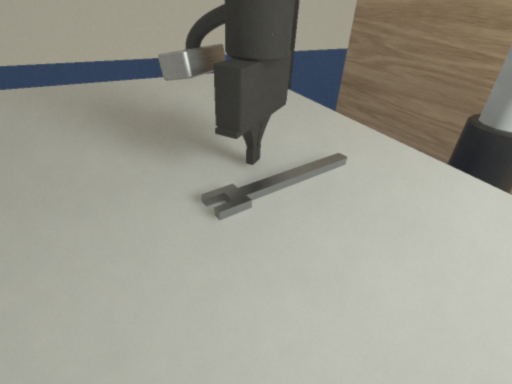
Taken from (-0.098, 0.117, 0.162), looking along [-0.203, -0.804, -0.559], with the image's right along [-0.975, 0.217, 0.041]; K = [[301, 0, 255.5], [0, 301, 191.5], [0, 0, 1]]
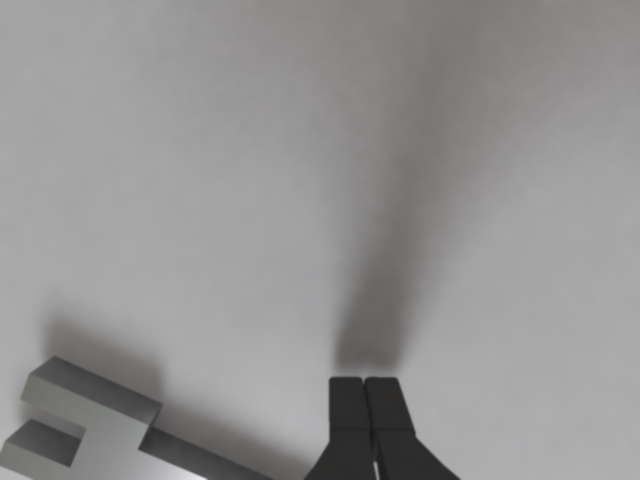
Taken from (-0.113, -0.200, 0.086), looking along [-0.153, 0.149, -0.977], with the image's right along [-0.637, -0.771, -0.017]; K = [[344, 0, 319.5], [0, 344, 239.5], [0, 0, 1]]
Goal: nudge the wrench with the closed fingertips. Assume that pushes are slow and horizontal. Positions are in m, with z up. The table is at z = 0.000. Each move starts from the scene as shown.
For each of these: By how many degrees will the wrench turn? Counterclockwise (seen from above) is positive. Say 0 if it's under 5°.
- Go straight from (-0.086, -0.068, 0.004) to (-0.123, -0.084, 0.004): 0
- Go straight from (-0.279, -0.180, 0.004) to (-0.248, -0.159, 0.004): 0
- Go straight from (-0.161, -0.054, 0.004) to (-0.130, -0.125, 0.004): -25
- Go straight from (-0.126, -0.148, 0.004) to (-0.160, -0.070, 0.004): 35
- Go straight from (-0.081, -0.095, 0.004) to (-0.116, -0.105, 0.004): 0
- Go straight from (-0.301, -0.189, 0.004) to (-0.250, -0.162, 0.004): 0
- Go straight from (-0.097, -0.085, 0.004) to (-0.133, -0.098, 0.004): 0
